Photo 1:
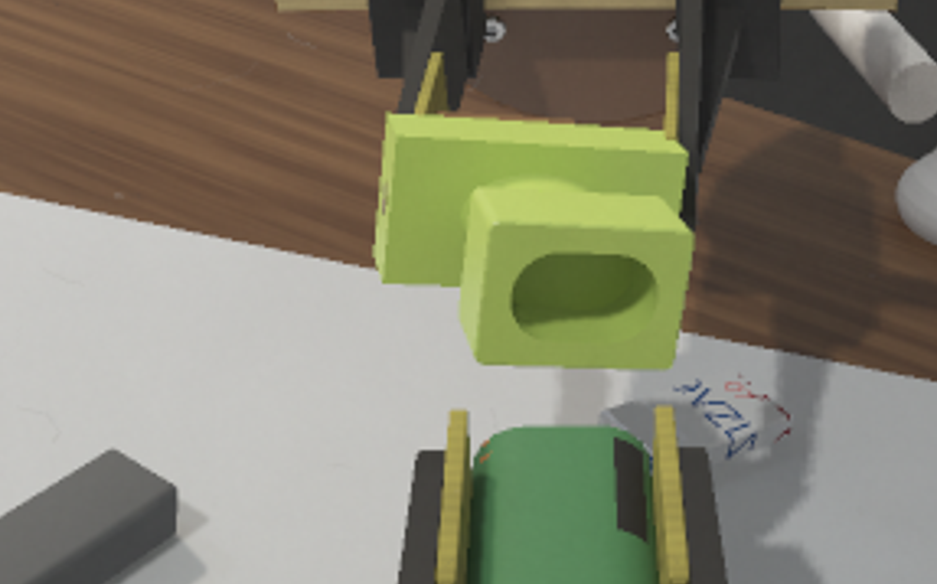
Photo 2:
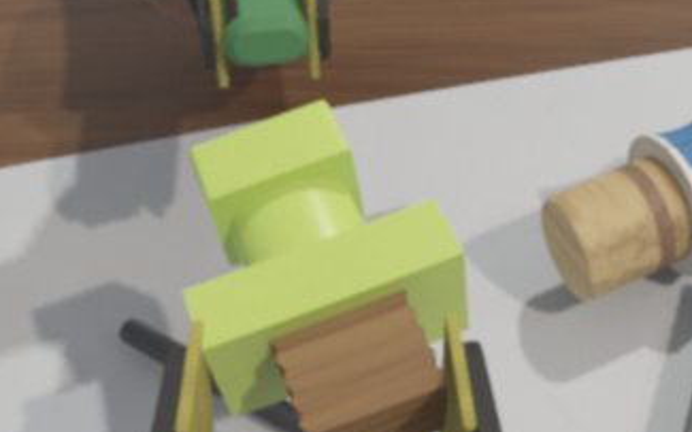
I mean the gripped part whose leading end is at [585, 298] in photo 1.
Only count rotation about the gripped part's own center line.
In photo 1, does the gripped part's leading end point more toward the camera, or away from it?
Toward
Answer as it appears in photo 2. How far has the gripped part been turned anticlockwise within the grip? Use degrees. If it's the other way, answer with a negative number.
8
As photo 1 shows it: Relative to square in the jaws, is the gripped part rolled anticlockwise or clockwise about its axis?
Clockwise
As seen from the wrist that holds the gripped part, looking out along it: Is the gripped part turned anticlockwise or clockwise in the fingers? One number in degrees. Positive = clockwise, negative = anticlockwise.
-8
